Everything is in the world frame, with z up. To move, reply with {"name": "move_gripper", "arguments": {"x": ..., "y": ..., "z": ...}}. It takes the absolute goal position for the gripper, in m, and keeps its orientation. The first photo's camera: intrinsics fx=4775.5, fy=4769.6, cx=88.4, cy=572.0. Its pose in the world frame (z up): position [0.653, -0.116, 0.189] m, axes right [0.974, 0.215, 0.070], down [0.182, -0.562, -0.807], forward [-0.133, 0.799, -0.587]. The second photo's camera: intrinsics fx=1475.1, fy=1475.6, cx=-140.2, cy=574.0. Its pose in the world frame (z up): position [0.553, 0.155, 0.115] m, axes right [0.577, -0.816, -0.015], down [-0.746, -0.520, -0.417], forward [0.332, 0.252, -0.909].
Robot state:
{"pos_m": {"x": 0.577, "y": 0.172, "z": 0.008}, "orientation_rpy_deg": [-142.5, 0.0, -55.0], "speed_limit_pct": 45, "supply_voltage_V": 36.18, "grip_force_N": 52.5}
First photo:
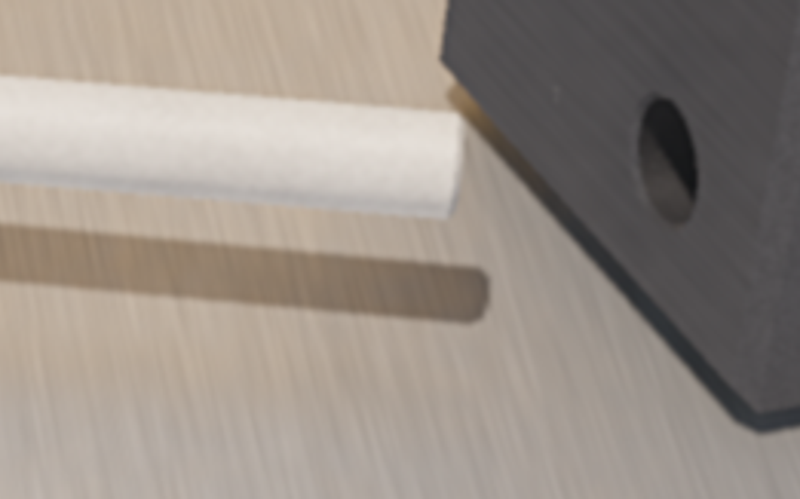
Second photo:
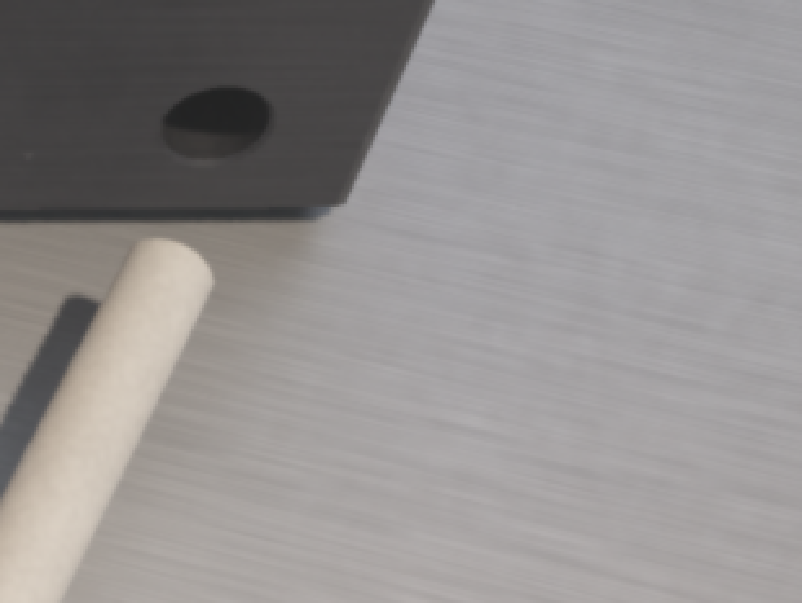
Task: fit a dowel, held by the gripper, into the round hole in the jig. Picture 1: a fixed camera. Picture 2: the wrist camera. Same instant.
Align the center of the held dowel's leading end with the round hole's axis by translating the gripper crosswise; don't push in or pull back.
{"name": "move_gripper", "arguments": {"x": 0.580, "y": 0.168, "z": 0.009}}
